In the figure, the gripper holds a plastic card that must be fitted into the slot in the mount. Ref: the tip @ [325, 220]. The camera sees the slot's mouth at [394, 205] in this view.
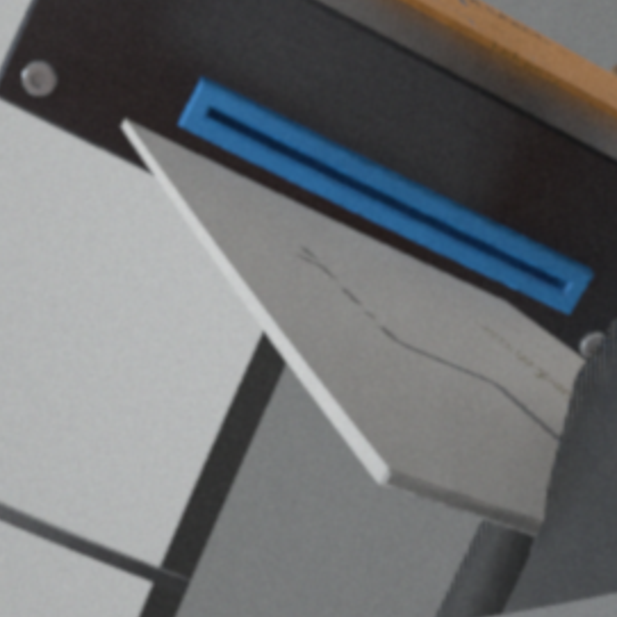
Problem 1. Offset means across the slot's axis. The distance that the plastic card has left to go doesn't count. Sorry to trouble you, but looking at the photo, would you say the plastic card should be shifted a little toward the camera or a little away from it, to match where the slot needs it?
away

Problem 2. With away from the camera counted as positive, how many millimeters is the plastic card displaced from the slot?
-5.5 mm

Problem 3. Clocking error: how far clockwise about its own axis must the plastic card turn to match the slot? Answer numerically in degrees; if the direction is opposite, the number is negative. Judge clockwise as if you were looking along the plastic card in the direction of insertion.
-2.1

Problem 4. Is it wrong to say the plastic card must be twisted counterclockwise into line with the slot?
No

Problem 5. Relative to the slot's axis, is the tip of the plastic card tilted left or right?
left

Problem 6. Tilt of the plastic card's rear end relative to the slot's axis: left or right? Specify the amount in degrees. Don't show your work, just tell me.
15.6° right

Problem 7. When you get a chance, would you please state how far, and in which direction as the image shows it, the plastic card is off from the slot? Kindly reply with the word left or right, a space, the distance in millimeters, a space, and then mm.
left 8.8 mm

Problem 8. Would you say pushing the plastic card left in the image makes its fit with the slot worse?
Yes

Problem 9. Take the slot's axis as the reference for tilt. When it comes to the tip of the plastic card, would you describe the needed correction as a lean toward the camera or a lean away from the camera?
Toward

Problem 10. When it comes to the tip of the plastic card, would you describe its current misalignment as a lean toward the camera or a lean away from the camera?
Away
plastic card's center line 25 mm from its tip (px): [399, 286]
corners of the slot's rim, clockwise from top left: [216, 110], [564, 281], [558, 290], [211, 120]
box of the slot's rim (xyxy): [211, 110, 564, 290]
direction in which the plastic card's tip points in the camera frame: [-0.46, -0.23, 0.86]
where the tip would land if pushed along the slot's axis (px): [321, 178]
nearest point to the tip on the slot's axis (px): [406, 249]
